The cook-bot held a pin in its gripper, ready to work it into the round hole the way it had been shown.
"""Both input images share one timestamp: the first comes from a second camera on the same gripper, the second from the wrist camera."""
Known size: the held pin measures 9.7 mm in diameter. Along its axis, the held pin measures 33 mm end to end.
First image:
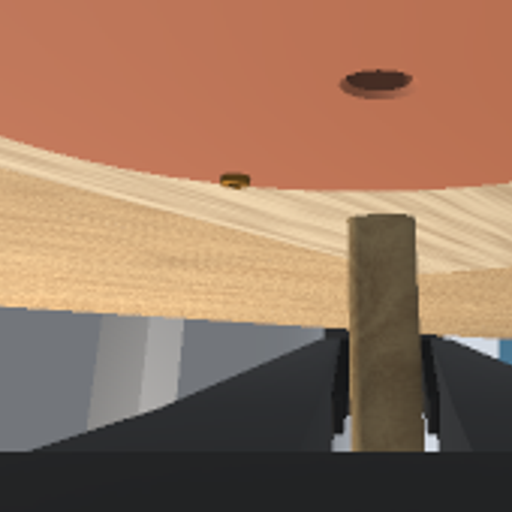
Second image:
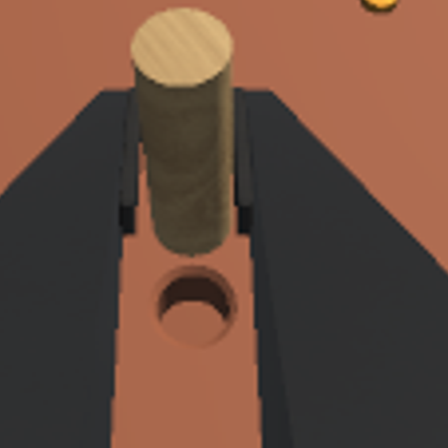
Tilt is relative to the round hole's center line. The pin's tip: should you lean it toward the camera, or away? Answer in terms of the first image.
away

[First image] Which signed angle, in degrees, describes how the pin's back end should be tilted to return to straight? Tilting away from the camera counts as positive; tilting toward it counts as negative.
-4°
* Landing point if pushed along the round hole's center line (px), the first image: x=381, y=93
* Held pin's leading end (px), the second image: x=191, y=221
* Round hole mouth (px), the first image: x=379, y=85

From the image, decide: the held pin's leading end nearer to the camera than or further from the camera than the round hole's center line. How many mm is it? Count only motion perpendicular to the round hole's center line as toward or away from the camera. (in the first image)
Further, 3 mm

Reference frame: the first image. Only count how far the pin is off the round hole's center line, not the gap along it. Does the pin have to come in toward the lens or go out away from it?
in

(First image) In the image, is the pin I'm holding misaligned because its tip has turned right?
No

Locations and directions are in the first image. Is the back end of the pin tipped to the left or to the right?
right
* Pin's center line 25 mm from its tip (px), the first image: x=386, y=409
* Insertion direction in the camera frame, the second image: [0.00, 0.57, 0.82]
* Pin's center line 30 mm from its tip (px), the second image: x=182, y=66
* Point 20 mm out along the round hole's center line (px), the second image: x=193, y=243
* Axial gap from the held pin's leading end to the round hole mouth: 19 mm
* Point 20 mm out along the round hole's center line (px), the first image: x=379, y=220
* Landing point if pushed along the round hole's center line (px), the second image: x=191, y=282
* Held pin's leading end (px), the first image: x=380, y=218
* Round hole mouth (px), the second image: x=192, y=306

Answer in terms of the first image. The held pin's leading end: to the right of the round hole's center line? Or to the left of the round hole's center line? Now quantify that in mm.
0 mm
